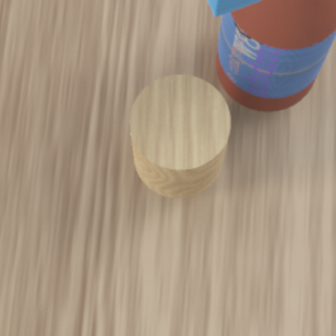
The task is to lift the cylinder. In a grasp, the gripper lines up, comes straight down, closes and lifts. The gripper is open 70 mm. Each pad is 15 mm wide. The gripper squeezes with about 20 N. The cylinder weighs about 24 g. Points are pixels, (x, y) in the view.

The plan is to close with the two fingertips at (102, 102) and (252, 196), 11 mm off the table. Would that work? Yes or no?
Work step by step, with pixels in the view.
Way in: clear.
The fingers overlap it by 28 mm from their tips.
Width at the pads: 35 mm
Once gripped, the pads press on it head-on.
Weight: about 24 g
Center of mass: (179, 139), 1 mm horizontally from the middle of where it's gripped
The pads can hold that.
Answer: Yes
